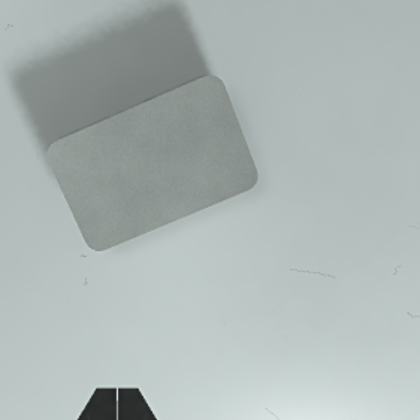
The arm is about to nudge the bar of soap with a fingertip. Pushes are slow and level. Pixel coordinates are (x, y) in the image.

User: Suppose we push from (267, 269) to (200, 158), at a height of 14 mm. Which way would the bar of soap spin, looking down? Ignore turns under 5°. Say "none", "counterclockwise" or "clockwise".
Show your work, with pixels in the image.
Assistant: In the image, it goes mostly up.
The center of mass is at (151, 162).
The push's line passes right of the center of mass.
Pushing up, right of the center of mass, turns it counterclockwise.
Answer: counterclockwise
